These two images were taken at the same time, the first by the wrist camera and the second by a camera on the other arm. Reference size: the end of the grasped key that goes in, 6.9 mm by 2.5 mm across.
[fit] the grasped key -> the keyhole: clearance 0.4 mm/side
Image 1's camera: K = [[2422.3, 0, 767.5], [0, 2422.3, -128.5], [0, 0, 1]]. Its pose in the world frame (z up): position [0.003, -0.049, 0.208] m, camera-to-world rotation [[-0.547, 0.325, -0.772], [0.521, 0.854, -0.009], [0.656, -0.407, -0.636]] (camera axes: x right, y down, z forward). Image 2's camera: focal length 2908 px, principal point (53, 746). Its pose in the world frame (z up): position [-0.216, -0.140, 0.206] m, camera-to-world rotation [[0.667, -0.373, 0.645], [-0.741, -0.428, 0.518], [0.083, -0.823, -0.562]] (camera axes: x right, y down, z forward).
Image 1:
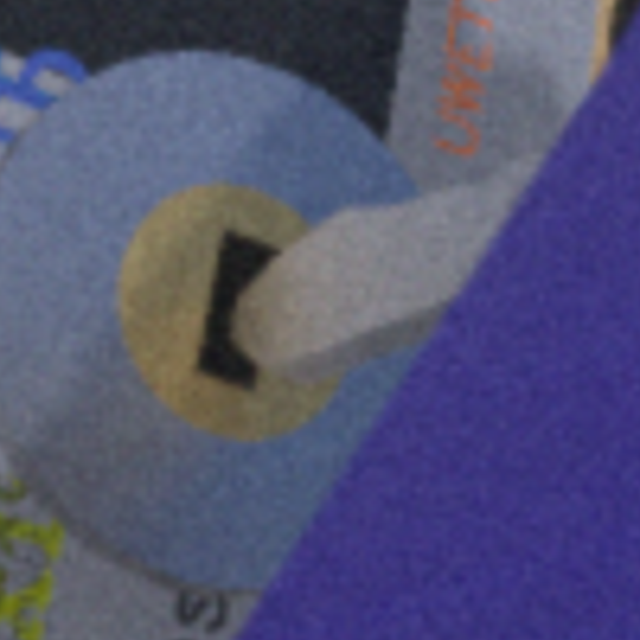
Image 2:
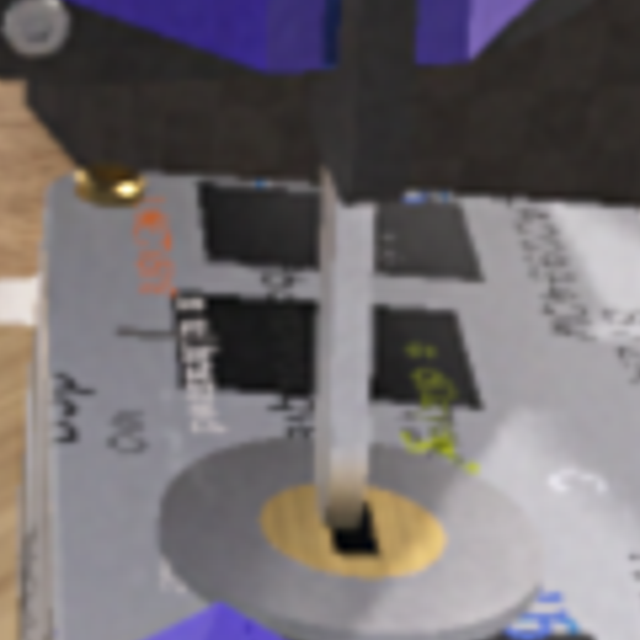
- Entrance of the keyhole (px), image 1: (238, 309)
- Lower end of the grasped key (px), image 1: (255, 325)
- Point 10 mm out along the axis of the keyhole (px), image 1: (350, 246)
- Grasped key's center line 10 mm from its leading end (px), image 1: (387, 271)
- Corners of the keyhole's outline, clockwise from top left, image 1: (222, 227), (280, 249), (254, 393), (194, 372)
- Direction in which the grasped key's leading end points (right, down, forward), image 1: [-0.73, 0.36, 0.58]
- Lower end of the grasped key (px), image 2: (338, 520)
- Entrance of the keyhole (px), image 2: (352, 529)
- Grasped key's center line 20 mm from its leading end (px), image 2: (348, 254)
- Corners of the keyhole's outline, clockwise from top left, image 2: (323, 500), (370, 503), (381, 559), (333, 556)
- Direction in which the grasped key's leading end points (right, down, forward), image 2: [0.02, 0.83, 0.56]
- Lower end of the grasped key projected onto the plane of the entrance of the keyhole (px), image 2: (338, 523)
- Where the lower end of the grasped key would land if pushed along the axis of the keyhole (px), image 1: (252, 327)

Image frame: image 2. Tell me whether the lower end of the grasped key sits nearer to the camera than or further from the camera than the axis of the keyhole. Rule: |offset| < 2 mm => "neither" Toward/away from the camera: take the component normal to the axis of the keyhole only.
neither

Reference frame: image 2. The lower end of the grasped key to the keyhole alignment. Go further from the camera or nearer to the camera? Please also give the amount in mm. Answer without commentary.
0 mm

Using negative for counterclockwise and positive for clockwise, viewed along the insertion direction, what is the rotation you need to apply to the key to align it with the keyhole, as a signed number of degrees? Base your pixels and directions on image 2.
+4°

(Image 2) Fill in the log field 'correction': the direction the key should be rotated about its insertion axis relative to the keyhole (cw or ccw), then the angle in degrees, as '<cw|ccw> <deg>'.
cw 4

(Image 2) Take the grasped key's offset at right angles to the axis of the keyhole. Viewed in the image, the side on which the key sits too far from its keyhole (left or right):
Left

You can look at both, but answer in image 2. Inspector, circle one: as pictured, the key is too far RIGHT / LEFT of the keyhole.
Left

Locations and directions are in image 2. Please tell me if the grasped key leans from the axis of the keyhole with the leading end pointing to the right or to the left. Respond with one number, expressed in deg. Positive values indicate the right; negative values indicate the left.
+6

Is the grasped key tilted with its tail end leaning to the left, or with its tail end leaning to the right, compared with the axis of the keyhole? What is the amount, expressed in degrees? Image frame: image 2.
6° left

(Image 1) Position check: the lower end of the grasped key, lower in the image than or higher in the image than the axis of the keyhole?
Lower

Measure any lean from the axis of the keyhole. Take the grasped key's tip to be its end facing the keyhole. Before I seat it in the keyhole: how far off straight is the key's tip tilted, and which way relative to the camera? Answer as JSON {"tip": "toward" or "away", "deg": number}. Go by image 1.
{"tip": "toward", "deg": 4}

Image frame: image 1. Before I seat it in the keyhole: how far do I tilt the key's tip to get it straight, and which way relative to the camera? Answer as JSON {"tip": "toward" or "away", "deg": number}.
{"tip": "away", "deg": 4}

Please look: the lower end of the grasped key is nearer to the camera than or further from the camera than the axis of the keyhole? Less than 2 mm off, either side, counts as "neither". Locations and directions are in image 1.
neither
